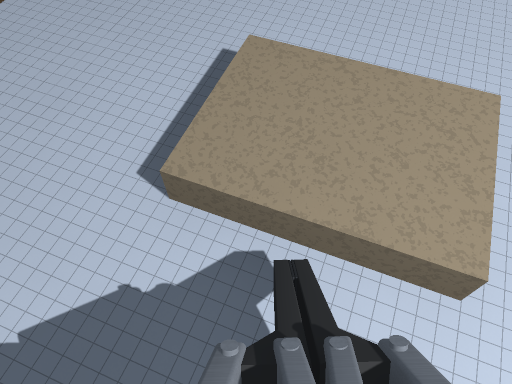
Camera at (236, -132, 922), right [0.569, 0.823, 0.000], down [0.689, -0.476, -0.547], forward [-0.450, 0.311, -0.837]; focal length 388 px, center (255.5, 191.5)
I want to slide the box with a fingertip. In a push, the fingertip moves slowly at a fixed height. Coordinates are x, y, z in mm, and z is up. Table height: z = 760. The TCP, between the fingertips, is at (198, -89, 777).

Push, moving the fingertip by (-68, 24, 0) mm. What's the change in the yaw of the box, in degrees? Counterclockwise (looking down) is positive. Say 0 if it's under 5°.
-28

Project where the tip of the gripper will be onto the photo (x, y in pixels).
(244, 140)

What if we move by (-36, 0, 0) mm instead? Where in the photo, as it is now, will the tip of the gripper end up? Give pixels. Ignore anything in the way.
(239, 209)
